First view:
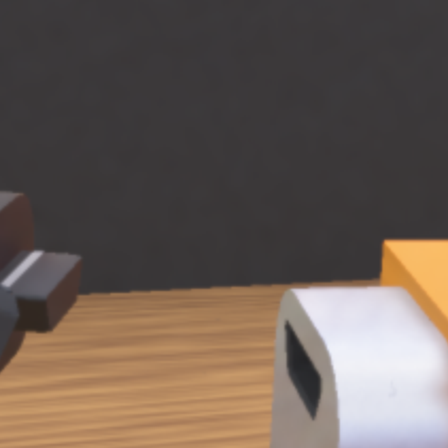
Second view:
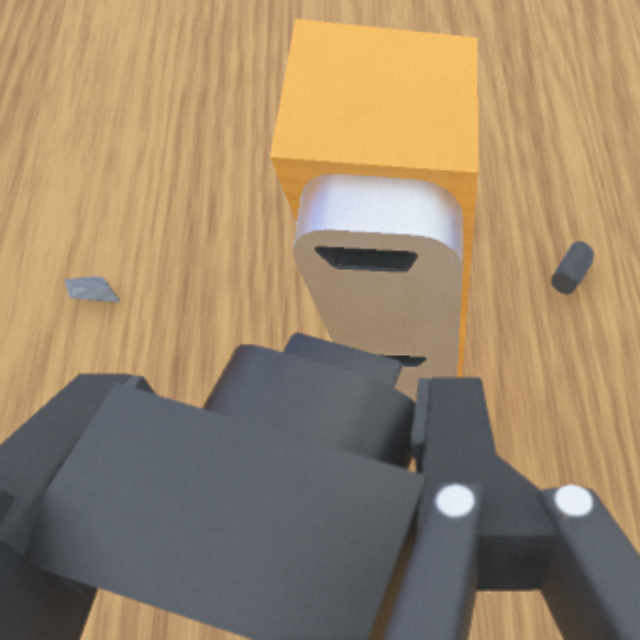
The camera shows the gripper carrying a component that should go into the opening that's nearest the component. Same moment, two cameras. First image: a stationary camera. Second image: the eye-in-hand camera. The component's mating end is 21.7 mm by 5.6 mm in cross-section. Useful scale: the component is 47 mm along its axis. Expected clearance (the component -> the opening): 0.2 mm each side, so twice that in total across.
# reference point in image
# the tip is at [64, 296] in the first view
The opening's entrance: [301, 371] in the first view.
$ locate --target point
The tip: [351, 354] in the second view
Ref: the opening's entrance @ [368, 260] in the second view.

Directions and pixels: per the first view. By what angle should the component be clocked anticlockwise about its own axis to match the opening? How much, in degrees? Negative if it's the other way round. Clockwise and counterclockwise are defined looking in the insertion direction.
-4
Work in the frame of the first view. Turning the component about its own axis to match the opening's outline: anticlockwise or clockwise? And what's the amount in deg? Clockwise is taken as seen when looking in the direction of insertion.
Clockwise, 4 degrees
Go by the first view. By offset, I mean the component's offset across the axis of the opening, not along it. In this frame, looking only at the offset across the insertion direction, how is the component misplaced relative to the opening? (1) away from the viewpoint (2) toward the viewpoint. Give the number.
2
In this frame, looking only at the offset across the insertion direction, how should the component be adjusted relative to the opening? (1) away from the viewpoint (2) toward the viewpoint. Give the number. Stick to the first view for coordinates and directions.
1
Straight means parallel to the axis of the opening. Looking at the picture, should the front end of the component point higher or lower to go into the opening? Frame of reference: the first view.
higher
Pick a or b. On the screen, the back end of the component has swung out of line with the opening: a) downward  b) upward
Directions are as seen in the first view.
b
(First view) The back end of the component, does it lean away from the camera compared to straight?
Yes
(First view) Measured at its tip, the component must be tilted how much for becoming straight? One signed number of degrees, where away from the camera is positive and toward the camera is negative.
+16°
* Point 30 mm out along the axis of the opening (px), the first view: [75, 378]
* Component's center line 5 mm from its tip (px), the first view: [25, 292]
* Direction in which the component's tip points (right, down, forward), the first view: [0.99, 0.08, -0.07]
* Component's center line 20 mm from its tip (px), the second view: [307, 450]
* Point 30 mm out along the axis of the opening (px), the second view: [358, 375]
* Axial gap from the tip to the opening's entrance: 32 mm
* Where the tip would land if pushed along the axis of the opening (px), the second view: [364, 220]
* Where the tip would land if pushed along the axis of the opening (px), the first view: [308, 291]
